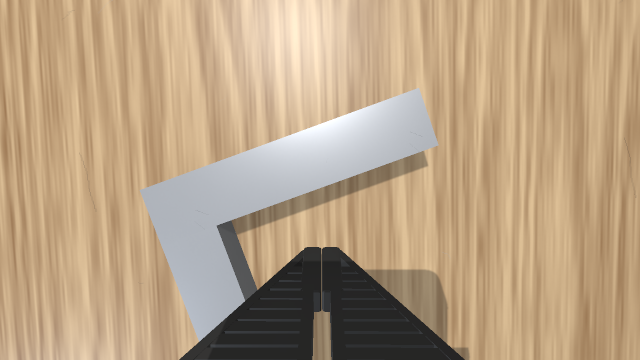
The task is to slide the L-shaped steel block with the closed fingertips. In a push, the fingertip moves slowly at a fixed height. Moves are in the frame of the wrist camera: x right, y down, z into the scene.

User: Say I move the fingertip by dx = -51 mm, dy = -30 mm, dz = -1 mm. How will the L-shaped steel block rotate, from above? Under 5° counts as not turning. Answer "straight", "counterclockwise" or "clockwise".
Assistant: clockwise

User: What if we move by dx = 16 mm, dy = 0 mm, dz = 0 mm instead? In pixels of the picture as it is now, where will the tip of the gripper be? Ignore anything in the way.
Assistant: (362, 256)
